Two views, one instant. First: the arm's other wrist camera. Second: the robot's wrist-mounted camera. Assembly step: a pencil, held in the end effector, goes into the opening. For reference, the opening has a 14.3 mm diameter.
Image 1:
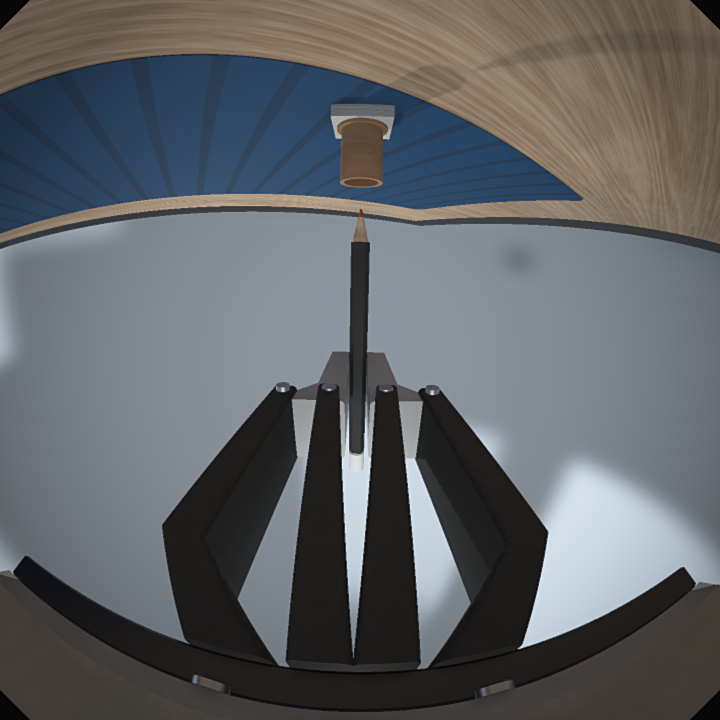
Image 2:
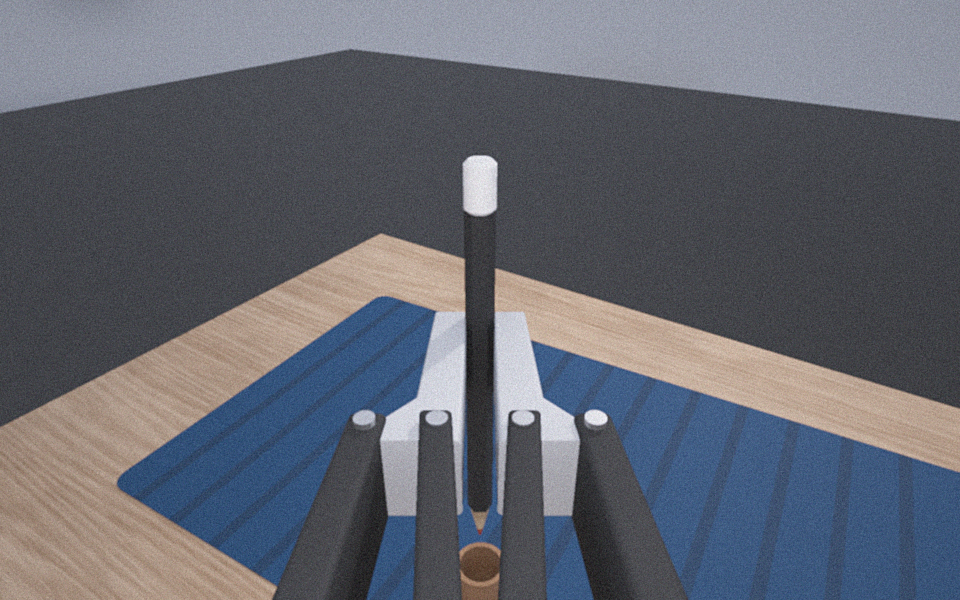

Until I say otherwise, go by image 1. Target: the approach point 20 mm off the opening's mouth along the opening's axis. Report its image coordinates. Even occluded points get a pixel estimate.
(360, 228)
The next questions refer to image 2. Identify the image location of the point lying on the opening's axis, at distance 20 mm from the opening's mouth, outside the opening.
(480, 523)
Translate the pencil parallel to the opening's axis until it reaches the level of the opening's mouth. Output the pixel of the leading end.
(479, 555)
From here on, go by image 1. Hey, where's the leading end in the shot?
(361, 209)
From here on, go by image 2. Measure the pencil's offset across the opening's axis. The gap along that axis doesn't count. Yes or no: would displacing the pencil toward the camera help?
Yes
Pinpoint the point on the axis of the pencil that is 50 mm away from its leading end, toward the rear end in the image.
(479, 420)
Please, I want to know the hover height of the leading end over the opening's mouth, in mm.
11 mm
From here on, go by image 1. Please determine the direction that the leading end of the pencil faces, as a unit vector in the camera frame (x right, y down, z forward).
[0.02, -0.95, -0.32]
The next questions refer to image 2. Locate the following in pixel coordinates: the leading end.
(479, 533)
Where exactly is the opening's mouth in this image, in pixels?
(480, 563)
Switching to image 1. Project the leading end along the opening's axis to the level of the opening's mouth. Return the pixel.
(361, 184)
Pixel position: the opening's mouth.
(361, 182)
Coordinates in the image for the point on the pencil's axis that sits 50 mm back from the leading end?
(358, 323)
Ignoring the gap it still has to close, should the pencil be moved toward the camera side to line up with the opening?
Yes
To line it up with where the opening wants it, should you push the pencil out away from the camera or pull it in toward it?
Pull in
